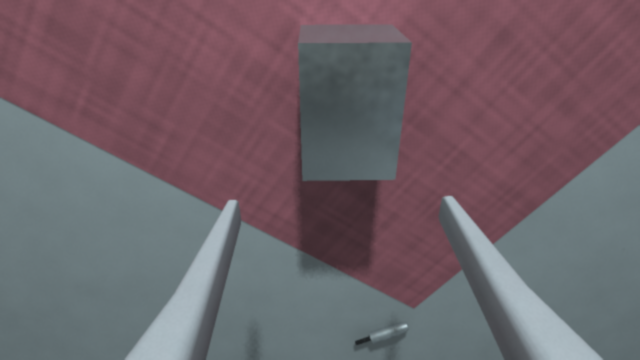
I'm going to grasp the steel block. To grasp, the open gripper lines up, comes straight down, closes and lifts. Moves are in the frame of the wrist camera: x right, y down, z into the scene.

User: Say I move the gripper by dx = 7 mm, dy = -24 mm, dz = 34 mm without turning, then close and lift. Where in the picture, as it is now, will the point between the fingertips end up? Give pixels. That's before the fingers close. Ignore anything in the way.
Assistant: (350, 156)

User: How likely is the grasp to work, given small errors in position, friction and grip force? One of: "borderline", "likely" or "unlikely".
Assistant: borderline

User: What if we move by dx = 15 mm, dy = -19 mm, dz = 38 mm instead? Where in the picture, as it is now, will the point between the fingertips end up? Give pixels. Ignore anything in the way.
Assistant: (365, 166)

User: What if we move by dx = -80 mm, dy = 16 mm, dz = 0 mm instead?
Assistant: (149, 246)

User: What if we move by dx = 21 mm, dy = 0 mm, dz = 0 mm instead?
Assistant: (391, 209)

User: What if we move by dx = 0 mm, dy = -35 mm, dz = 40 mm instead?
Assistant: (336, 135)

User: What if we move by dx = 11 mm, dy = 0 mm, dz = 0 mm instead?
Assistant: (366, 209)

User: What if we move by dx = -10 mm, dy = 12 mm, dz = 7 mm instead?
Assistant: (317, 235)

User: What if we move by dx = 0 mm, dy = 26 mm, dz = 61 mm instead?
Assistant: (334, 244)
